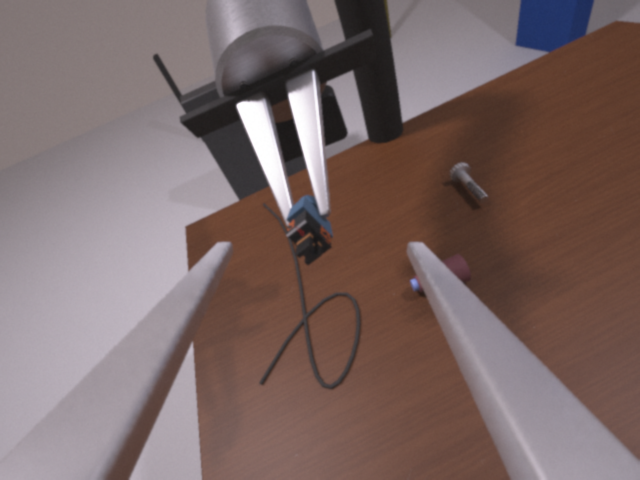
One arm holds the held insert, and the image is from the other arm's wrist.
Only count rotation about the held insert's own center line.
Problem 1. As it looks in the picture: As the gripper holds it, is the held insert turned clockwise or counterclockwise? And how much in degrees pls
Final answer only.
counterclockwise, 20 deg
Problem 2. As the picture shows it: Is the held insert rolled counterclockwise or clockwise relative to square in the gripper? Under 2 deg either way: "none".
counterclockwise
